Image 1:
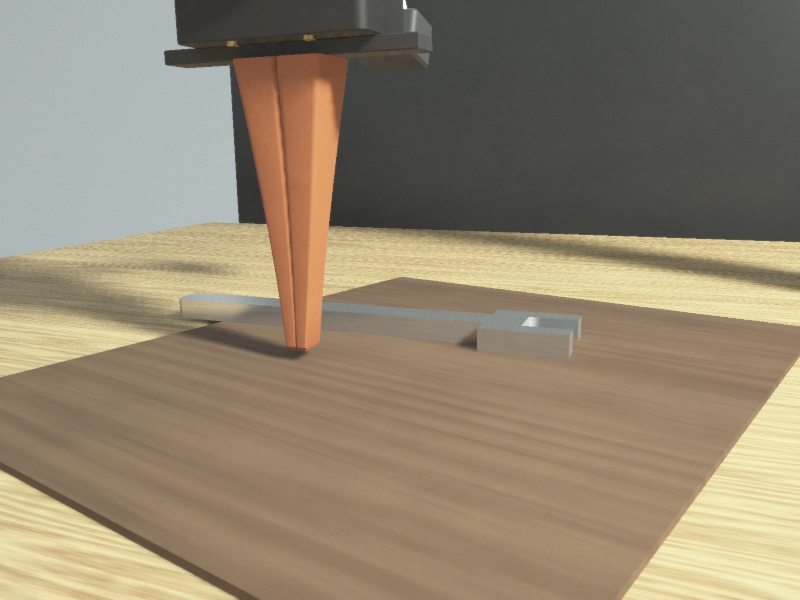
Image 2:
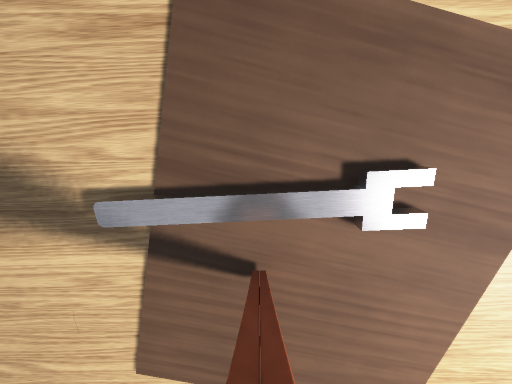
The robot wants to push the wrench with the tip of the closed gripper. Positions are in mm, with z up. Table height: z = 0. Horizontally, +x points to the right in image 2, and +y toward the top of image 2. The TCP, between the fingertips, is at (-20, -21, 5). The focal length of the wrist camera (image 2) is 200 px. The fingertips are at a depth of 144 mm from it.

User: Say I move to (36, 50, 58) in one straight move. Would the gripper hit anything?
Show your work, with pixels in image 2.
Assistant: Path of the gripper's tip: (259, 276) to (414, 208)
Height above the table: 5 mm to 58 mm
Nothing is in the way.
Answer: No.
